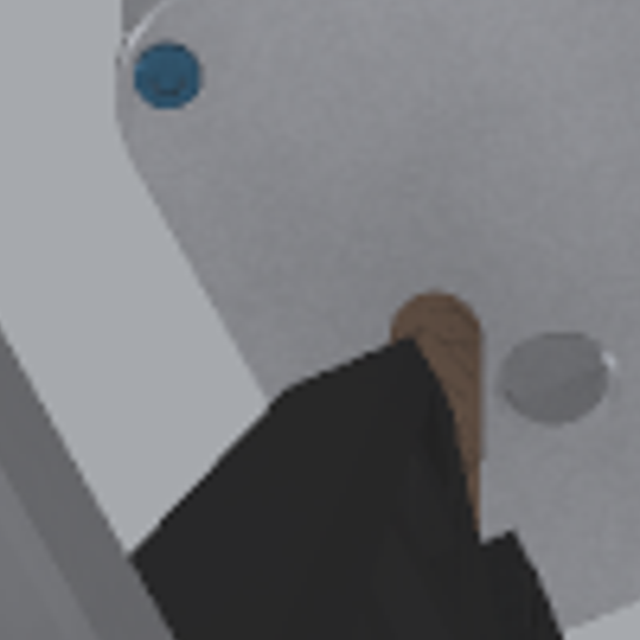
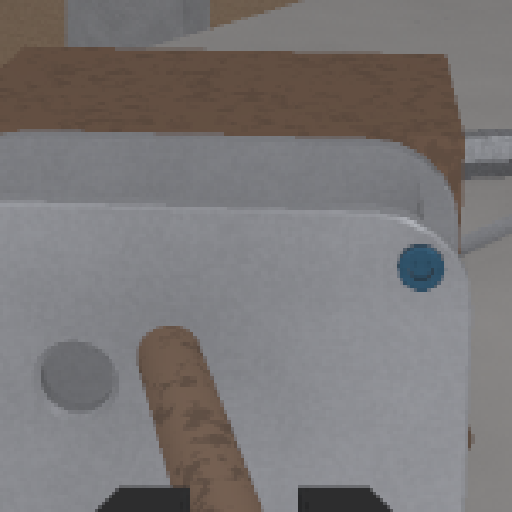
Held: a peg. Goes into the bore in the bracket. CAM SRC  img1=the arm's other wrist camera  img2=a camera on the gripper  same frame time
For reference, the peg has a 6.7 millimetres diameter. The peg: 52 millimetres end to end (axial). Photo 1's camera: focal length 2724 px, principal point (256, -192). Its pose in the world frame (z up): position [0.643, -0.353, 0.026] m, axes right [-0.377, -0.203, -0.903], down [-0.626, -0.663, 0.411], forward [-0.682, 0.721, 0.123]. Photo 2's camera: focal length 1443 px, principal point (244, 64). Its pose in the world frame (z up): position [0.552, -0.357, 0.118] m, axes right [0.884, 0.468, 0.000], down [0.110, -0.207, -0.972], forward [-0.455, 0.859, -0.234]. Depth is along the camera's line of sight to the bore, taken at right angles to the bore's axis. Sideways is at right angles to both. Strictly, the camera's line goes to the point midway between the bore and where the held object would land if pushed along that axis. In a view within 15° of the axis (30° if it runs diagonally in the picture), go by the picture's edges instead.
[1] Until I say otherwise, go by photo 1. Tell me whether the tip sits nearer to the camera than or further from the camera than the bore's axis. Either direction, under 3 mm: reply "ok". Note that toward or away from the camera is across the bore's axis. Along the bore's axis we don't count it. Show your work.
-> Photo 1: tip at (435, 336), bore at (557, 386)
Photo 2: tip at (168, 355), bore at (75, 382)
Let g be the gap along the axis, d the offset away from photo 1's camera, and s the offset to the right in photo 1
s ≈ -7.9 mm
In photo 1 it looks -5.3 mm out along the axis: 0.57 g + 0.82 d + 0.03 s = -5.3
In photo 2 it looks 7.6 mm across the axis (right is positive): -0.98 d + 0.19 s = 7.6
Solving: g = 4.5 mm, d = -9.3 mm
Answer: nearer
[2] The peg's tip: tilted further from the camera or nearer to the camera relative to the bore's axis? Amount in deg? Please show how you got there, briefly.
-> If it were straight, the peg would be seen about 33° from end-on
It's seen about 18° from end-on
Its rear end leans 33 - 18 = 15° nearer to the camera, so its tip points further from the camera
Answer: further, 15 degrees
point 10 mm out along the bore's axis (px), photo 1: (577, 465)
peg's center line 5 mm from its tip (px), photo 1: (434, 359)
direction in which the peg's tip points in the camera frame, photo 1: [0.08, -0.13, 0.99]
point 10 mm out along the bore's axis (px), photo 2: (55, 426)
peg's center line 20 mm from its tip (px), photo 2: (199, 447)
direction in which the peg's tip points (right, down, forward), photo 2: [-0.19, -0.22, 0.96]
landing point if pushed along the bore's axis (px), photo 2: (174, 336)
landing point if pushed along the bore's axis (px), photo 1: (429, 303)
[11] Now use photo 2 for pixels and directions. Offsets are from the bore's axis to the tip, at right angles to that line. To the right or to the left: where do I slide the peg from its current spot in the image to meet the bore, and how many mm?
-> To the left, 8.1 mm
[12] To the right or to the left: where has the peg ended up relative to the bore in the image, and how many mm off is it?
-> To the right, 8.1 mm
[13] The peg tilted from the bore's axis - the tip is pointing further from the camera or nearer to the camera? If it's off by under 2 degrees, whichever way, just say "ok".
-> further
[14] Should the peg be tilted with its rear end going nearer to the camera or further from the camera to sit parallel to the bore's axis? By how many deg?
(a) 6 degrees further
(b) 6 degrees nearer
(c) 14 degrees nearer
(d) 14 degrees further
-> a
